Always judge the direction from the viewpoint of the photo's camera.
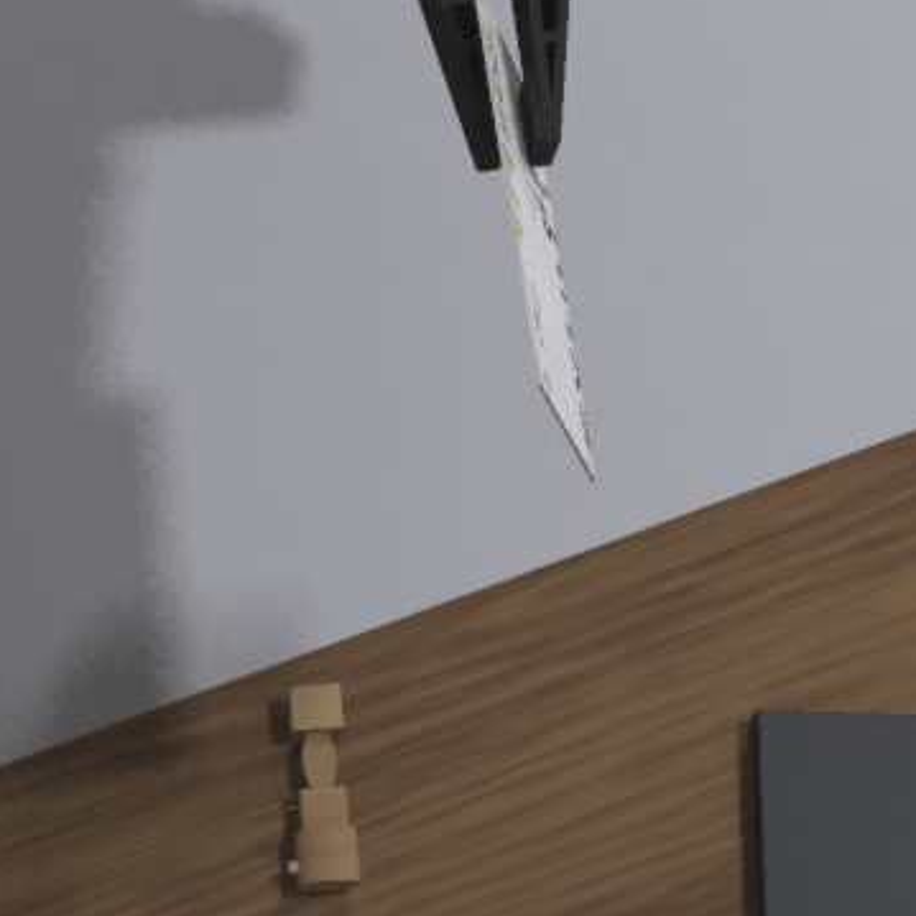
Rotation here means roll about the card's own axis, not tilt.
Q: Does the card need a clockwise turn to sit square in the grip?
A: yes
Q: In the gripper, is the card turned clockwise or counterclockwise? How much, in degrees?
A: 17° counterclockwise
